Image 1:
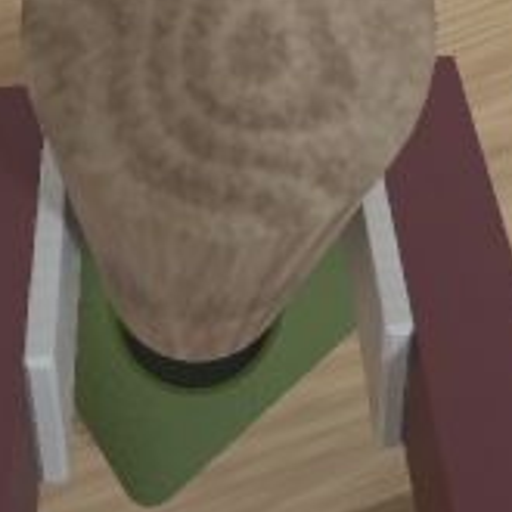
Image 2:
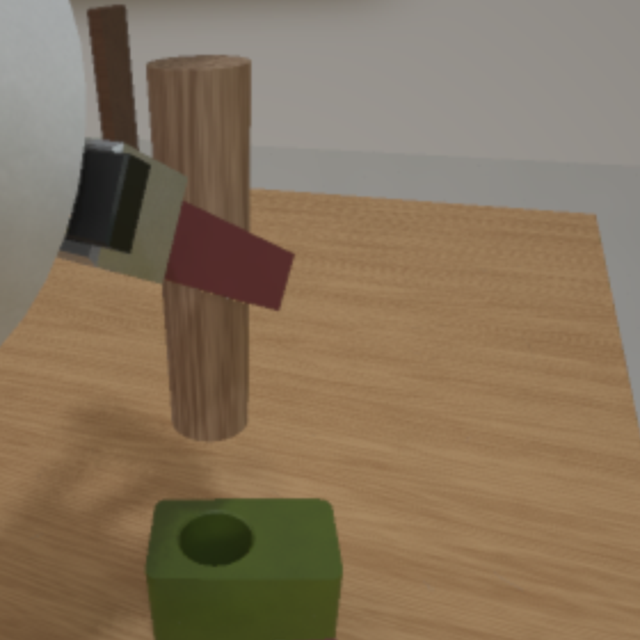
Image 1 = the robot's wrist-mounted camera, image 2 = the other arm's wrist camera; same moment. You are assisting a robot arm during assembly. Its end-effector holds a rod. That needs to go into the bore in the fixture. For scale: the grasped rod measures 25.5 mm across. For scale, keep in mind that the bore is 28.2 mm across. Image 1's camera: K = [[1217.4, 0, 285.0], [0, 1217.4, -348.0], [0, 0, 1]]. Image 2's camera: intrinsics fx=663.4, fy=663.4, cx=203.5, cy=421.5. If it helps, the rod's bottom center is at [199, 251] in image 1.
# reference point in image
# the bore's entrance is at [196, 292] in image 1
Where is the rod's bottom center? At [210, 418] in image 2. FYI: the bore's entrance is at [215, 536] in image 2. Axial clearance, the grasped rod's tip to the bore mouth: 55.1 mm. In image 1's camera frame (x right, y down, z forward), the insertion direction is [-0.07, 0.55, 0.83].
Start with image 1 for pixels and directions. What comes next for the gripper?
It's lined up and straight, so slide it straight in.
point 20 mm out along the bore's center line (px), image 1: [197, 278]
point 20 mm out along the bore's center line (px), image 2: [214, 497]
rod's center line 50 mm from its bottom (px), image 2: [205, 277]
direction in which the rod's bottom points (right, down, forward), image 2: [0.03, 0.81, 0.58]
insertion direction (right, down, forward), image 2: [0.04, 0.82, 0.57]
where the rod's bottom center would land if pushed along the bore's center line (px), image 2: [215, 537]
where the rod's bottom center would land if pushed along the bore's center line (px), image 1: [196, 296]
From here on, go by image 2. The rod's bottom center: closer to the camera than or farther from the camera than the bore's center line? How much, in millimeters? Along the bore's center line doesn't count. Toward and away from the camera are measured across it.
closer, 0.4 mm
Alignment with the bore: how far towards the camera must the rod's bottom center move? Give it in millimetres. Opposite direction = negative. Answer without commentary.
-0.4
